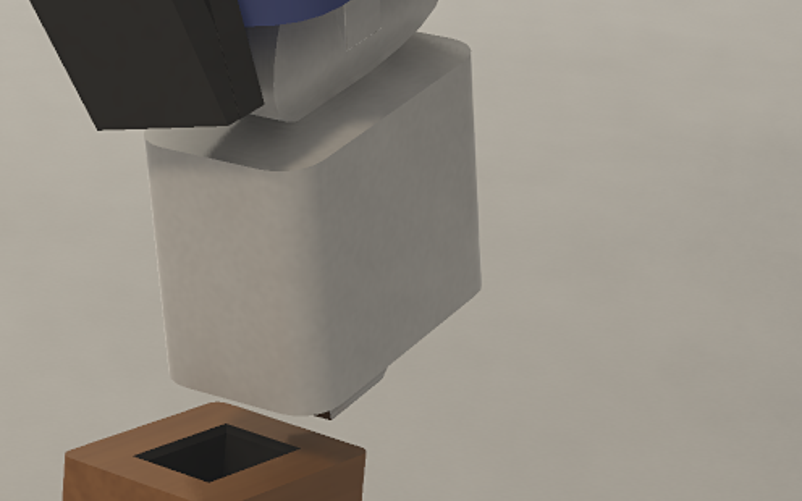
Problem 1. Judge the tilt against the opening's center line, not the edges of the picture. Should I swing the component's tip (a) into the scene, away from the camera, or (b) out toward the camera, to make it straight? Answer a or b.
b
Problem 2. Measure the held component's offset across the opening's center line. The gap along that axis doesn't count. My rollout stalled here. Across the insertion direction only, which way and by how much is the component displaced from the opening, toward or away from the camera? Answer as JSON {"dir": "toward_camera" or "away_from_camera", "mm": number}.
{"dir": "away_from_camera", "mm": 10}
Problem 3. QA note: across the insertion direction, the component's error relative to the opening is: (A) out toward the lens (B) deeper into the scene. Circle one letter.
B
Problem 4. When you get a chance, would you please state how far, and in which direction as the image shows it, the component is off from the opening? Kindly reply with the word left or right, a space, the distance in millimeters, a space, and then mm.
right 9 mm
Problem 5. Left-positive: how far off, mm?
-9 mm
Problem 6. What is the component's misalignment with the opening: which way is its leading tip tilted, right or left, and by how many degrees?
Right, 8 degrees
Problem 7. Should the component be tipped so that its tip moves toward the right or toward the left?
Its tip should move toward the left.
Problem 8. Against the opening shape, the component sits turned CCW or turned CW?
CCW
